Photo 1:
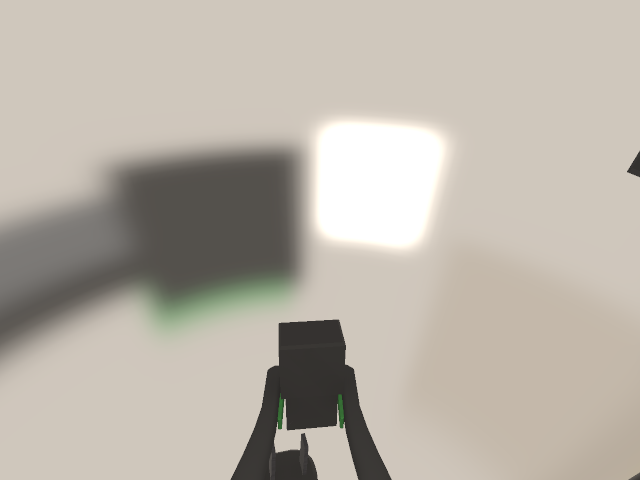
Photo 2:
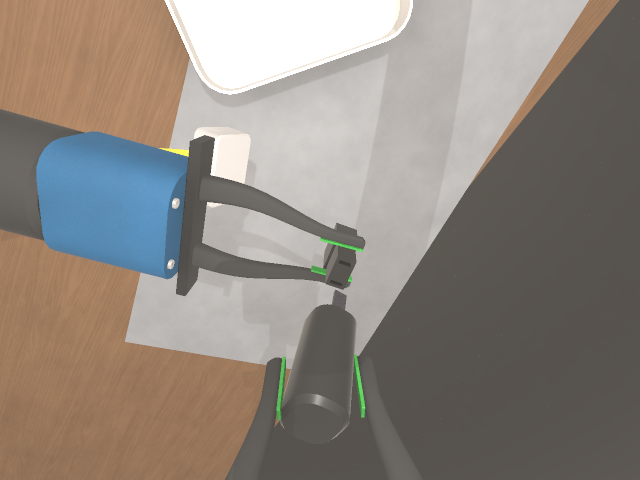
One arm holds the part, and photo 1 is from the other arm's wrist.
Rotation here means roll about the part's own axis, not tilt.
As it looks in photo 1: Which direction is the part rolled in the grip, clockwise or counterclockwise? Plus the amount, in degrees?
30° counterclockwise

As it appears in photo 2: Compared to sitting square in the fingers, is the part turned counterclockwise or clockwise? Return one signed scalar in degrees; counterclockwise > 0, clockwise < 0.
-30

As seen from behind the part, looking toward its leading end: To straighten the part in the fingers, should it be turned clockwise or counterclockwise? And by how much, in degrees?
30° counterclockwise

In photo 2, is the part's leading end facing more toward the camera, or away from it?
Away
